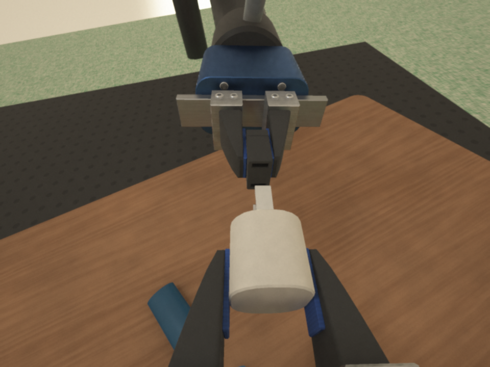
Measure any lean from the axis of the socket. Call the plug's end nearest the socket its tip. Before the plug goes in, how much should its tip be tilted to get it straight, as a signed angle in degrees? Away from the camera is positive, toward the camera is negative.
+2°

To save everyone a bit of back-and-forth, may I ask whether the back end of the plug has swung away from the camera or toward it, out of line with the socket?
Away

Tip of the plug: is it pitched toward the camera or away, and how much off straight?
Toward, 2°
